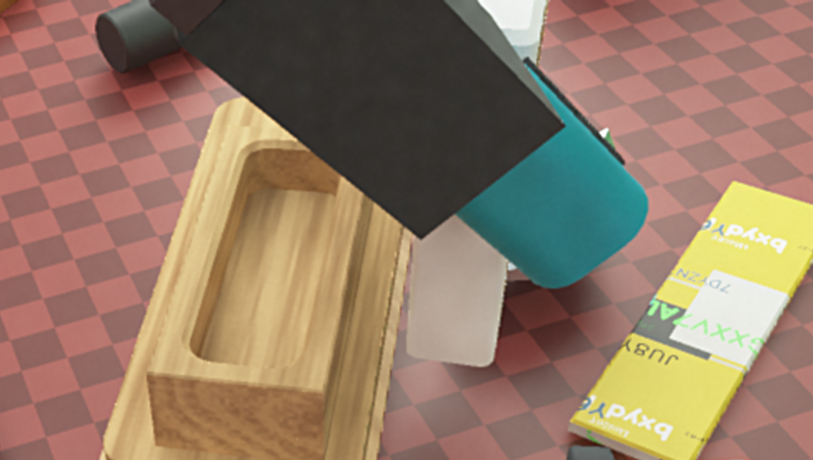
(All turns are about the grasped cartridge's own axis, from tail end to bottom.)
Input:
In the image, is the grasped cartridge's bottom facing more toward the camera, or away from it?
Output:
away
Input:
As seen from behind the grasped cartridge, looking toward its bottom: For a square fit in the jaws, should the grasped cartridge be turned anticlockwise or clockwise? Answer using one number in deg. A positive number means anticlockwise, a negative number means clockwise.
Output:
27
